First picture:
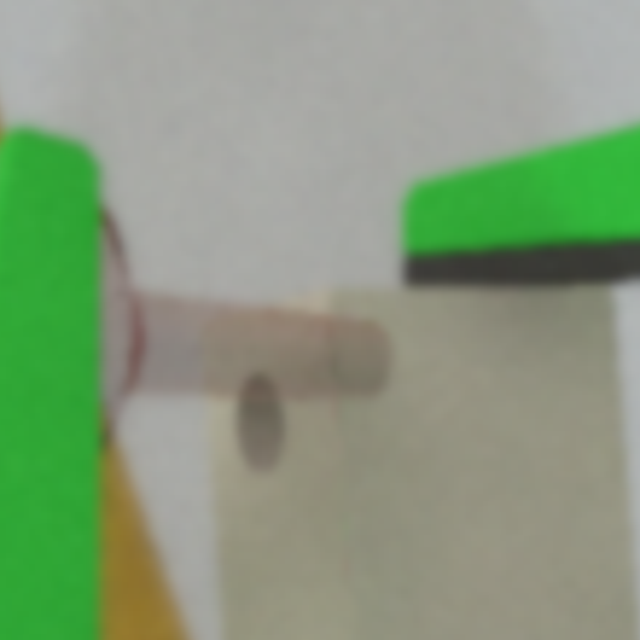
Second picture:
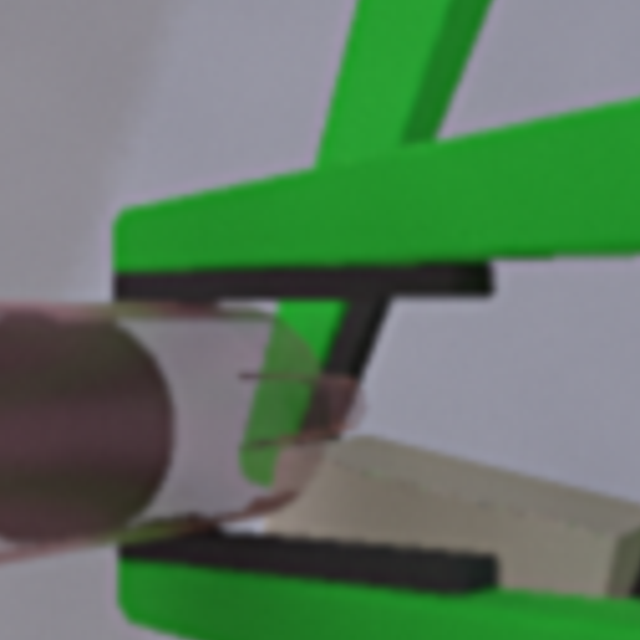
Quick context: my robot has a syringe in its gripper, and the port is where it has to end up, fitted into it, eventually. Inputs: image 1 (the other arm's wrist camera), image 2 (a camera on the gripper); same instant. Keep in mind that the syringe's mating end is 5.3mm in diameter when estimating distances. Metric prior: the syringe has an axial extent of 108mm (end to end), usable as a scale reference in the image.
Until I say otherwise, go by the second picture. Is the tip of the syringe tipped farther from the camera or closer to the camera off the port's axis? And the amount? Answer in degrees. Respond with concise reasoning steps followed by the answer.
If it were straight, the syringe would be seen about 21° from end-on
It's seen about 25° from end-on
Its rear end leans 25 - 21 = 4° farther from the camera, so its tip points closer to the camera
So: 4° closer
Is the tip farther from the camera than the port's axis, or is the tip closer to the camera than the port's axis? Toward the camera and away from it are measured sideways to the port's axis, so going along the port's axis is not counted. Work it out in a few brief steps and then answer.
The second picture: tip at (341, 403), port at (338, 582)
The first picture: tip at (371, 359), port at (259, 424)
Let g be the gap along the axis, d the offset away from the second picture's camera, and s the offset downward in the second picture
s ≈ -13.2 mm
In the second picture it looks -5.0 mm out along the axis: 0.37 g + 0.92 d + 0.11 s = -5.0
In the first picture it looks -6.2 mm out along the axis: 0.88 g + 0.24 d + 0.41 s = -6.2
Solving: g = 0.2 mm, d = -3.9 mm
So: Closer
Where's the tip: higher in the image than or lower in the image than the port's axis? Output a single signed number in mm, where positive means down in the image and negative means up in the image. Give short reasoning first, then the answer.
Tip at (341, 403), port at (338, 582)
Gap along the axis ≈ 0.3 mm
Pushed straight in, it lands at (343, 403)
Its miss has a component of 172.5 px up in the image
Scale that way ≈ 13.04 px/mm
Offset = 172.5 / 13.04 = 13.2 mm
So: -13.2
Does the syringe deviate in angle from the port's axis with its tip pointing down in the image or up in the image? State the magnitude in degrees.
2° down
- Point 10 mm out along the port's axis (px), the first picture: (105, 431)
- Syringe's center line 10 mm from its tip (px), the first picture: (205, 348)
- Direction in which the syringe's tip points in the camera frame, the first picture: [0.88, 0.04, 0.48]
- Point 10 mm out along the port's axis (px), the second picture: (289, 599)
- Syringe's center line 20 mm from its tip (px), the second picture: (215, 414)
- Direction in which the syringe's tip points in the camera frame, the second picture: [0.58, -0.01, 0.81]
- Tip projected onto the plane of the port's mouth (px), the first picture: (376, 359)
